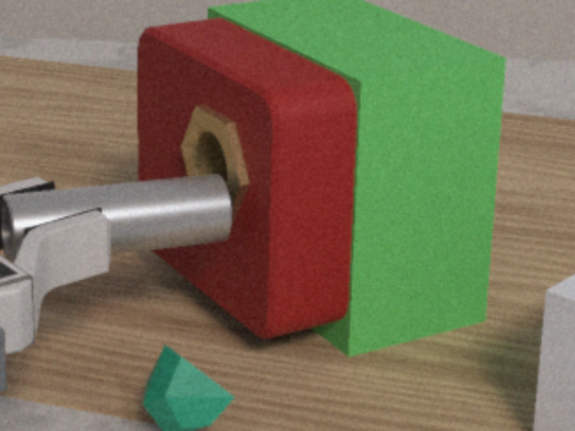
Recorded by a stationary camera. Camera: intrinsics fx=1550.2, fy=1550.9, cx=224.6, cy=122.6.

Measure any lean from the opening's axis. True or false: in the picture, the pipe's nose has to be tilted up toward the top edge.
True
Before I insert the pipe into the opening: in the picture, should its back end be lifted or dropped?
Dropped
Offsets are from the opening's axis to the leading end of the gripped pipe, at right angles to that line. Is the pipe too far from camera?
No
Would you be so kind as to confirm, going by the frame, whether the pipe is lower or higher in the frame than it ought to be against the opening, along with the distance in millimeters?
Lower, 11.6 mm
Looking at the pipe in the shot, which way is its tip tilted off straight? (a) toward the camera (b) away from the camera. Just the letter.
a
